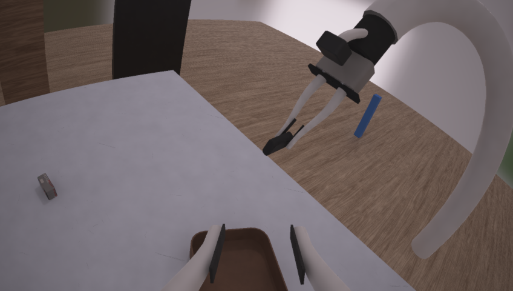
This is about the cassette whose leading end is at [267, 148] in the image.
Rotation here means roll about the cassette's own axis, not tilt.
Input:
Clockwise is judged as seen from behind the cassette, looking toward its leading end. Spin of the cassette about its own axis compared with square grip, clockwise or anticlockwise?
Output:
Anticlockwise
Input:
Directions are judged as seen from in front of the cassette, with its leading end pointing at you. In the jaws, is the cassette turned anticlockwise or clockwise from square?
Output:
Clockwise
